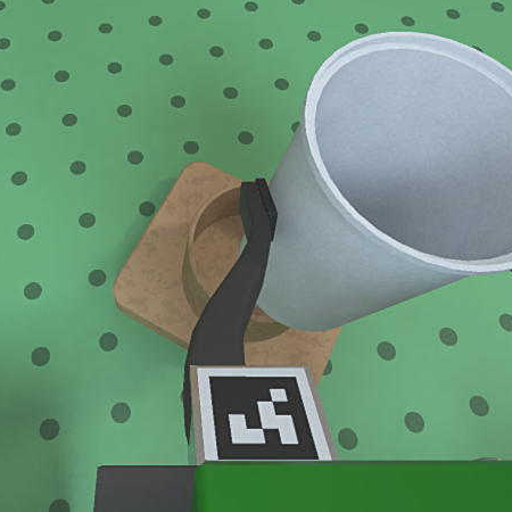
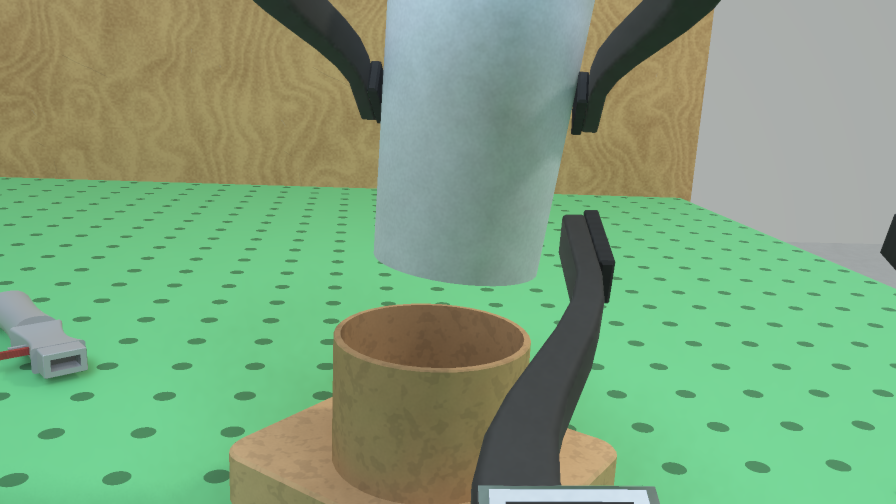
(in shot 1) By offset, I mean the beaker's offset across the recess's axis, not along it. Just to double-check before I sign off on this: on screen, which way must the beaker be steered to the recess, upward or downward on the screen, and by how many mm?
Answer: Upward, 14.6 mm
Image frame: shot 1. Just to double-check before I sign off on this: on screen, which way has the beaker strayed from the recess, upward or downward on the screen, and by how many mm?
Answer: Downward, 14.6 mm
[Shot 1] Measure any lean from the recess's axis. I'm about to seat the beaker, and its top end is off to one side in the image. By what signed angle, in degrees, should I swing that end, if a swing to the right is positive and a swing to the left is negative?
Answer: -4°
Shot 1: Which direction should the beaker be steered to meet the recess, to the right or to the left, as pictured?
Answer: It should be steered to the left.
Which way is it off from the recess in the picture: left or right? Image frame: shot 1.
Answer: Right
